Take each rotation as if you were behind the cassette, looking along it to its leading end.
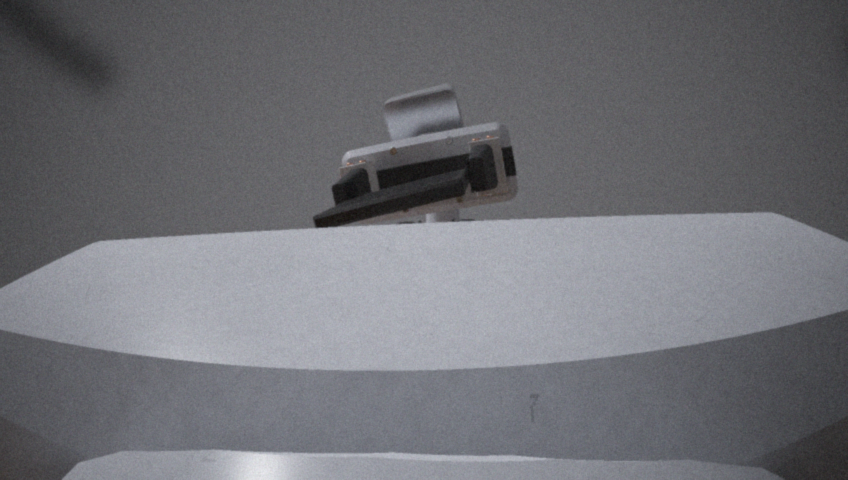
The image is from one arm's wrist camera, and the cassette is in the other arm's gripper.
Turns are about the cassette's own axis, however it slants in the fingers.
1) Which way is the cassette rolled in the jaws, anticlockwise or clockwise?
clockwise
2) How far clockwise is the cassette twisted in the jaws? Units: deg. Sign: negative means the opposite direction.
4.0
